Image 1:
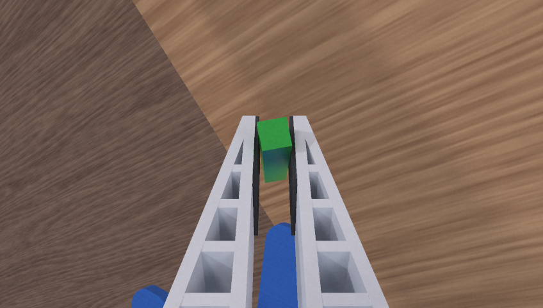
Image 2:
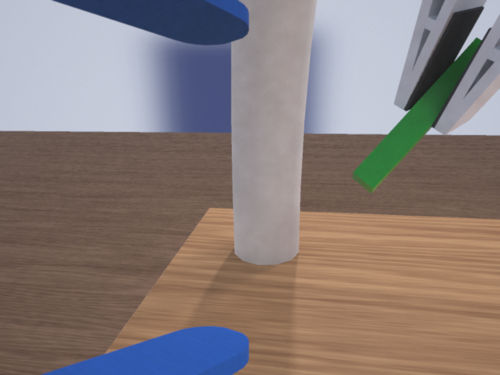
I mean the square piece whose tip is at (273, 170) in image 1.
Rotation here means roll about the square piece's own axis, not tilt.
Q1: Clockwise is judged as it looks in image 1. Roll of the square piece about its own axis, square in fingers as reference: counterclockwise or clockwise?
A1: counterclockwise
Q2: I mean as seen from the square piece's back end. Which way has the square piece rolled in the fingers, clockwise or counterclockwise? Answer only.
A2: counterclockwise
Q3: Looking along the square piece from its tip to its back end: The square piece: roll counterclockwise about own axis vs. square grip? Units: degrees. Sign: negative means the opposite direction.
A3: -10
